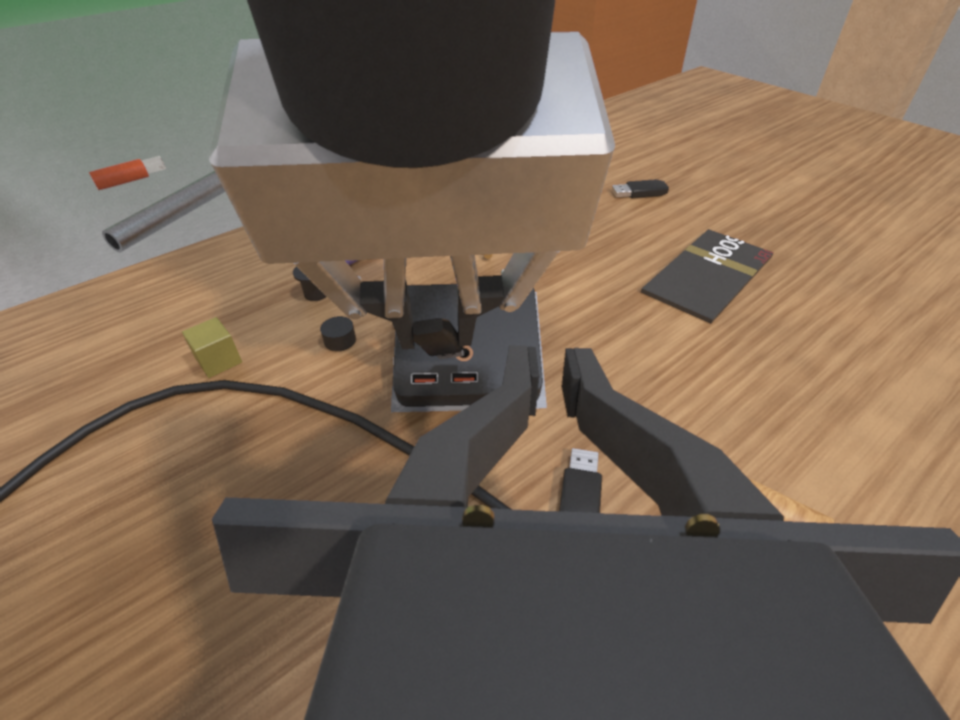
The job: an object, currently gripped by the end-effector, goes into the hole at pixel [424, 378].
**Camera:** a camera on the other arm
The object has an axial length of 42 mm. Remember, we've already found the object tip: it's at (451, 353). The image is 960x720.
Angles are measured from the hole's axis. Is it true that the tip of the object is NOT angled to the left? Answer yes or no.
yes
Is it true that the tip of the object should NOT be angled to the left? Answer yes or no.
no
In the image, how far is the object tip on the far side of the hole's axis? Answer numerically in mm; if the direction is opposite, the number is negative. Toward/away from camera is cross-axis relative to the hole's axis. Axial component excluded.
5.5
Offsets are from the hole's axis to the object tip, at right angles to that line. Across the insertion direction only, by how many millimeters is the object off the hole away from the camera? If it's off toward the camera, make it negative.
+5.5 mm
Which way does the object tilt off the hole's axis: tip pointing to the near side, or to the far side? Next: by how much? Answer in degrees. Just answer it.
11 degrees to the far side
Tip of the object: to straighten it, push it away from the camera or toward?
Toward
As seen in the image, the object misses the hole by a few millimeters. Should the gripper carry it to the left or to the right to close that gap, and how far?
To the left, 14.8 mm
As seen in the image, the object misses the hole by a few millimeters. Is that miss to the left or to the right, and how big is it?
To the right, 14.8 mm
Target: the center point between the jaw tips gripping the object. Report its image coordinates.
(436, 337)
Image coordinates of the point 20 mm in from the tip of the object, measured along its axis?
(440, 341)
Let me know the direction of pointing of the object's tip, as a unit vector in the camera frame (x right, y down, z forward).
[0.18, 0.25, 0.95]
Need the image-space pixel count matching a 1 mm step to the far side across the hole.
1.8
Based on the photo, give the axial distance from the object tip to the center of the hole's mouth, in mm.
11.0
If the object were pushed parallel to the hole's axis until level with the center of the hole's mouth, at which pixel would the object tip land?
(452, 363)
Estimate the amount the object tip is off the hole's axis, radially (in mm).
15.7
